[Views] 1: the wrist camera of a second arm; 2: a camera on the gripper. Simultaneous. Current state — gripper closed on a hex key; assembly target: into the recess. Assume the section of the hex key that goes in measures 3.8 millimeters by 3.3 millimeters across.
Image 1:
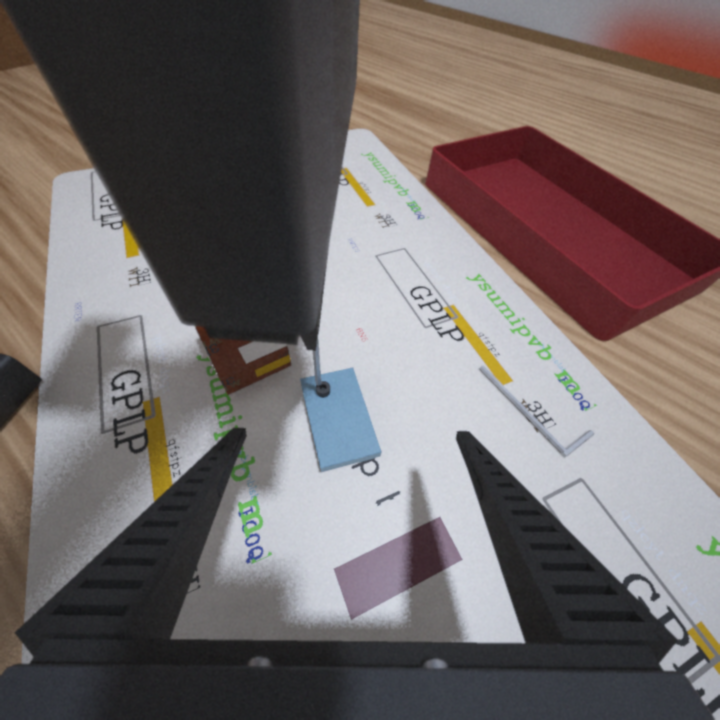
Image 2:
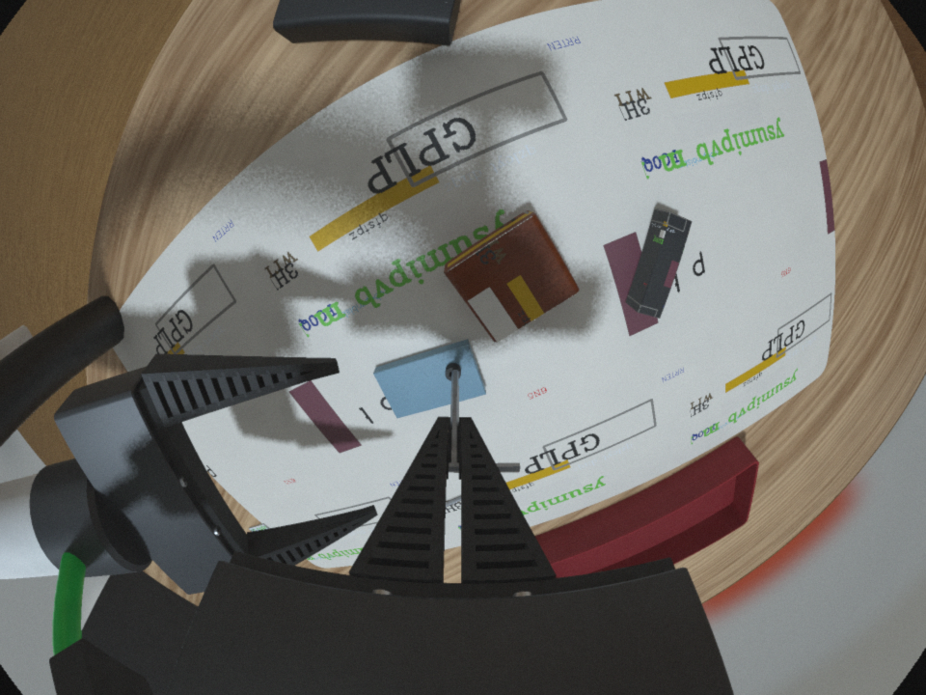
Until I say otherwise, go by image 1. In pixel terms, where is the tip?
(318, 382)
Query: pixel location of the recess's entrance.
(323, 387)
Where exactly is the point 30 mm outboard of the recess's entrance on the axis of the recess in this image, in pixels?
(321, 358)
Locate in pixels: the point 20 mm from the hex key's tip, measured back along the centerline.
(317, 364)
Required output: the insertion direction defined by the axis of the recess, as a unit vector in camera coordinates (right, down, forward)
[-0.04, 0.56, 0.83]
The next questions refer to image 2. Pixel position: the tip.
(455, 372)
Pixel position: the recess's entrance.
(453, 374)
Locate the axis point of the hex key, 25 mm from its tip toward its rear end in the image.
(454, 398)
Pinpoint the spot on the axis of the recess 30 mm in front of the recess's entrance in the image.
(452, 407)
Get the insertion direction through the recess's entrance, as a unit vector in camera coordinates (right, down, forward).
[0.00, -0.45, 0.89]
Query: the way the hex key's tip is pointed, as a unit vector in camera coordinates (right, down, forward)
[0.00, -0.45, 0.89]
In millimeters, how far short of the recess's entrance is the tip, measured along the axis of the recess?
2.2 mm
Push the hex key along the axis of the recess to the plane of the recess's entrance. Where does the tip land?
(455, 370)
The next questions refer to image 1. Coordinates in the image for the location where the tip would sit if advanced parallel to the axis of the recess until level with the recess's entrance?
(318, 384)
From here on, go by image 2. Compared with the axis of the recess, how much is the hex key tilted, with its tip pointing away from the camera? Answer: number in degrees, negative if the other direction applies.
0
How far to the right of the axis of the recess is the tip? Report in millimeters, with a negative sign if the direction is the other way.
1.2
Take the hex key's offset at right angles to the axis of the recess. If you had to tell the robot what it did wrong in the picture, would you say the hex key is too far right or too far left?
I'd say it's too far right.
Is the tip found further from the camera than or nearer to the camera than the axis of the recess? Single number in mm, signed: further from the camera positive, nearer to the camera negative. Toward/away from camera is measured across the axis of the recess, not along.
-2.8
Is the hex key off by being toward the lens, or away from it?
Toward the lens, 2.8 mm.
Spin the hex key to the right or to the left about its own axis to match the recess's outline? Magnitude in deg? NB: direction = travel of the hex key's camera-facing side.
Hard to tell from this view: probably between 48 deg left and 12 deg left. I'd look again from closer, or from another side.
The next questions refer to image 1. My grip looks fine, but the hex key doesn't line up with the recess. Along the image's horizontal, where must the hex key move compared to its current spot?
To the right of it.
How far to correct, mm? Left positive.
-2.5 mm
